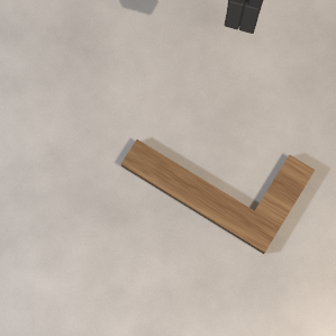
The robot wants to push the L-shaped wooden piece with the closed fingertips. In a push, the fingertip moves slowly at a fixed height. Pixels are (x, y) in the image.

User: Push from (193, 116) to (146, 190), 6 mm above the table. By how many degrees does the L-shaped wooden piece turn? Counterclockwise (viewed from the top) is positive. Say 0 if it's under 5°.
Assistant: 24
